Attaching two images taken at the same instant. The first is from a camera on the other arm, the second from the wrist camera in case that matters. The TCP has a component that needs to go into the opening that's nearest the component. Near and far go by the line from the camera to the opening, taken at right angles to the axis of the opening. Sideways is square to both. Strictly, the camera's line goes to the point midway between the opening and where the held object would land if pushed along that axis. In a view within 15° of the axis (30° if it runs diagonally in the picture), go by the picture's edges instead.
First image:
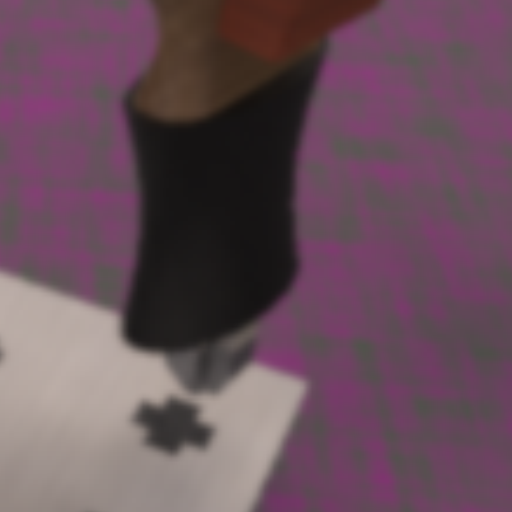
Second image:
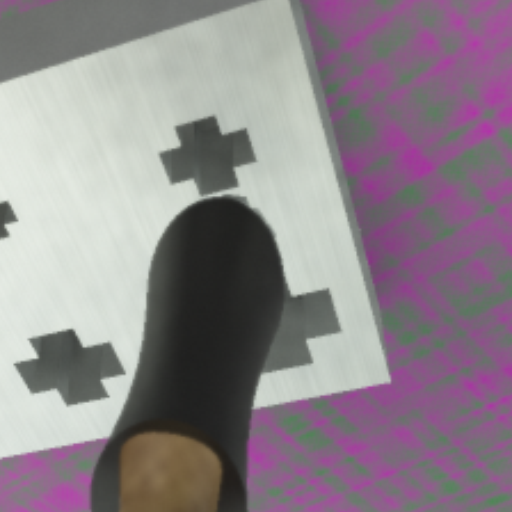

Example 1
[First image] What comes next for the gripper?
Tilt the component's back end 10° to the right, pivoting on its tip. Twist it 20° anticlockwise, as seen from its back end. Move the component 3 mm to the left and 2 mm further from the camera. Then push it straight in.
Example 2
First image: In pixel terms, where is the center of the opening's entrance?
[172, 424]
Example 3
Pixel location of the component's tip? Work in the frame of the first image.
[204, 382]
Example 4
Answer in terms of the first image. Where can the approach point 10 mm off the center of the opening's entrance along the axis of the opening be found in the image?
[185, 380]
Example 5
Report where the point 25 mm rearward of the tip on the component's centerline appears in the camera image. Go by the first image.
[215, 244]
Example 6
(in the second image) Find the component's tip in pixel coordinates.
[233, 213]
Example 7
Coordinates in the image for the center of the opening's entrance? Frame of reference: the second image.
[207, 157]
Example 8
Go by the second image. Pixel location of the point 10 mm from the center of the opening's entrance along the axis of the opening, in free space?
[207, 200]
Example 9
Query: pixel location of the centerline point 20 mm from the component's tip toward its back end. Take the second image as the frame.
[210, 317]
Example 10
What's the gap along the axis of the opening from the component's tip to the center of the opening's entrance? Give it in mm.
12 mm
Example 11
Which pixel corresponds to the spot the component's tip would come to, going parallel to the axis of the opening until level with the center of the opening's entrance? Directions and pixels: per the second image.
[231, 160]
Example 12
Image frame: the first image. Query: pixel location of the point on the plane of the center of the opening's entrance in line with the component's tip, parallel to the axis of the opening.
[187, 438]
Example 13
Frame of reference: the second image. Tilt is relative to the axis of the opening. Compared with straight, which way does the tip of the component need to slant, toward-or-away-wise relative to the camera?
Away from the camera
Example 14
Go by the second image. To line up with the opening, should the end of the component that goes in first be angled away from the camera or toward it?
away
